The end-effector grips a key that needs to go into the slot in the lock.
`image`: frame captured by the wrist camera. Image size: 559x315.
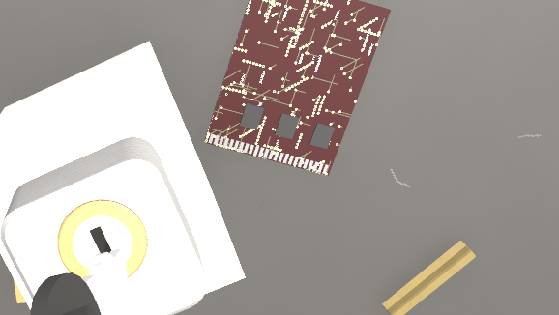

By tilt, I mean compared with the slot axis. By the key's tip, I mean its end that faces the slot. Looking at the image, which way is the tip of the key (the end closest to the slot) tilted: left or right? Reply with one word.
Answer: right
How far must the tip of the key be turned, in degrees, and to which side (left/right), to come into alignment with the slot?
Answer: 18 degrees, left
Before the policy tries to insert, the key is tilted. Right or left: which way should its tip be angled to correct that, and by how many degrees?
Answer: Left, 18 degrees
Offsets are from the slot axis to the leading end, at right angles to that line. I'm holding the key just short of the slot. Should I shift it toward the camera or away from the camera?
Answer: I should shift it away from the camera.
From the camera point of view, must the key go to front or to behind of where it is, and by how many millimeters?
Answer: To behind, 6.5 mm
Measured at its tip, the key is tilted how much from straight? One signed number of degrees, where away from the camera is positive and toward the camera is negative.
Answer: -9°
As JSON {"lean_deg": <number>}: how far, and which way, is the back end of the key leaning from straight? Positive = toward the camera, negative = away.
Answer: {"lean_deg": -9}
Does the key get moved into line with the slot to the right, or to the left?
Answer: left
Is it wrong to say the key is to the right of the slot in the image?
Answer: No
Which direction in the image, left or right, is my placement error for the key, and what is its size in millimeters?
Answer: Right, 3.8 mm
